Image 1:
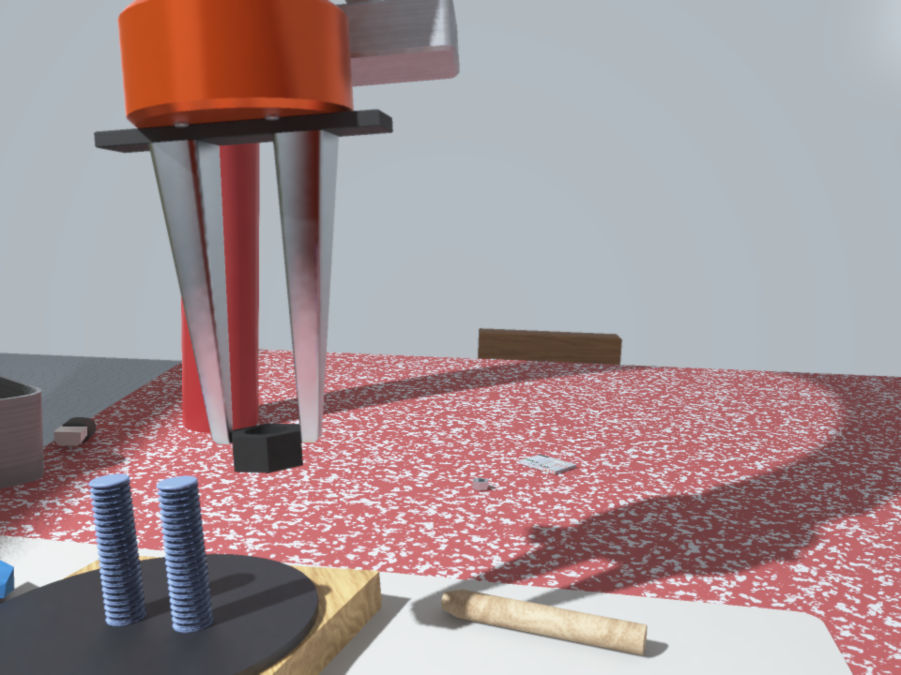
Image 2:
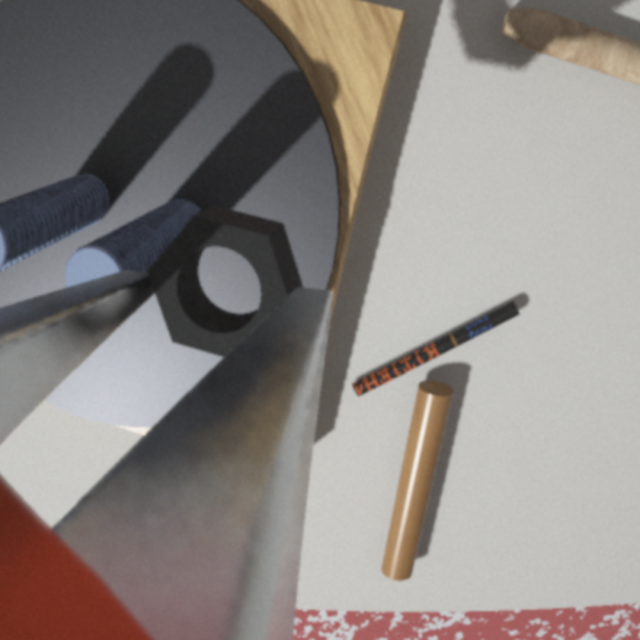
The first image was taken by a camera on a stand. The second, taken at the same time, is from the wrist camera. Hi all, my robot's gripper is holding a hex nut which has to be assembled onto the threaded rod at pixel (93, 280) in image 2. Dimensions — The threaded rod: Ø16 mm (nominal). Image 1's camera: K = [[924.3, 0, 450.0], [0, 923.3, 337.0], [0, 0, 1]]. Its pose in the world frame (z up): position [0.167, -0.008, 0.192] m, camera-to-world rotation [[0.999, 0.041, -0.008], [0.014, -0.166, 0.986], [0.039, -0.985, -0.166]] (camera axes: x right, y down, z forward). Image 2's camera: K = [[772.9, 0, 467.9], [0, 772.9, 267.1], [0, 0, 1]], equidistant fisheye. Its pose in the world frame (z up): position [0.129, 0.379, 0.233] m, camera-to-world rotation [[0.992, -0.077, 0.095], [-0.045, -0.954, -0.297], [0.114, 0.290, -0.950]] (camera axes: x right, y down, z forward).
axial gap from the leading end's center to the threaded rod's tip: 3.9 mm
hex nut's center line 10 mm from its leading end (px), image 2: (223, 285)
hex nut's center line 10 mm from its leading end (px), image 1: (267, 439)
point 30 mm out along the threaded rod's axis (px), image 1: (168, 405)
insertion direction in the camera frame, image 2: [0.00, -0.26, 0.96]
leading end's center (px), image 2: (237, 273)
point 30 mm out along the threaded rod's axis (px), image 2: (26, 324)
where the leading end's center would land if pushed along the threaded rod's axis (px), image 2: (242, 268)
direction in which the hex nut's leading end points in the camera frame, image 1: [0.05, 0.99, 0.09]
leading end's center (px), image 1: (269, 464)
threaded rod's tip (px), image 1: (177, 481)
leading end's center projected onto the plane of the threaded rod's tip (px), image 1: (270, 474)
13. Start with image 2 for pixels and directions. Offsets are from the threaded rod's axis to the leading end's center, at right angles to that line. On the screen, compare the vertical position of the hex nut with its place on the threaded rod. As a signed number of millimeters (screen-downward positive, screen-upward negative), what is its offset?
-2.7 mm
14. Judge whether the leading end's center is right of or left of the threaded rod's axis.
right
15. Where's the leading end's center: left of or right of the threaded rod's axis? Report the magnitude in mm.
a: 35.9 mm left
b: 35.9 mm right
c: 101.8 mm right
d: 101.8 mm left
b
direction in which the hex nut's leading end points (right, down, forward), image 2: [-0.02, -0.23, 0.97]
